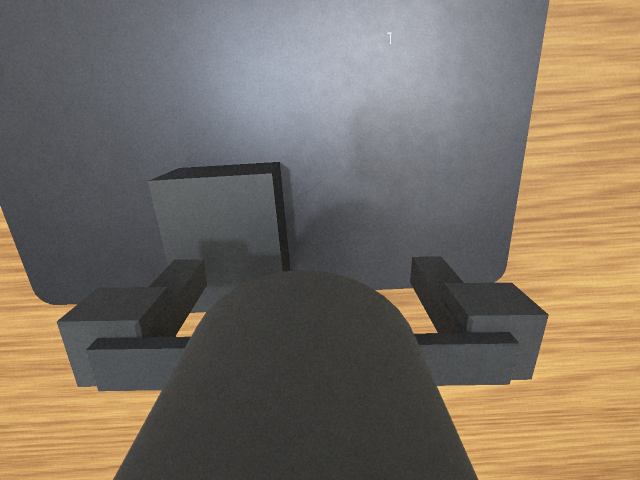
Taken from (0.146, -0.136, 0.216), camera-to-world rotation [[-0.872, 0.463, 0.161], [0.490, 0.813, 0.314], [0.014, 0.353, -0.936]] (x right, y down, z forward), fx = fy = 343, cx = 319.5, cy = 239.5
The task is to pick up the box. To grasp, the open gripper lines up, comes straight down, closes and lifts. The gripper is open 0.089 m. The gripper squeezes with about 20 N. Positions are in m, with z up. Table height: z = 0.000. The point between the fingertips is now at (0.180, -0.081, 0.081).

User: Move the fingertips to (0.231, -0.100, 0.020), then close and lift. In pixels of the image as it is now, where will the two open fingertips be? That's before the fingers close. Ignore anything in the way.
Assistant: (148, 241) and (295, 239)

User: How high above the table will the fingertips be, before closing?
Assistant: 0.020 m

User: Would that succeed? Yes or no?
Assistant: Yes

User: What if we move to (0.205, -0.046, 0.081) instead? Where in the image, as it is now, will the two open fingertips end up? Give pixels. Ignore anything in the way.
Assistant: (207, 352) and (393, 349)

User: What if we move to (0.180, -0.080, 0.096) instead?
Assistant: (195, 290) and (421, 287)

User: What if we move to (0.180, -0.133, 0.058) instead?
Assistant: (152, 159) and (351, 157)

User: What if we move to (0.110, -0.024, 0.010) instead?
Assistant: (380, 244) and (517, 243)

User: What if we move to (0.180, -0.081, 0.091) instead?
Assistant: (198, 283) and (417, 280)

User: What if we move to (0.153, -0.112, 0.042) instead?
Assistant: (237, 165) and (415, 163)

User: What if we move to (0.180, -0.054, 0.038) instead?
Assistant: (256, 276) and (410, 274)
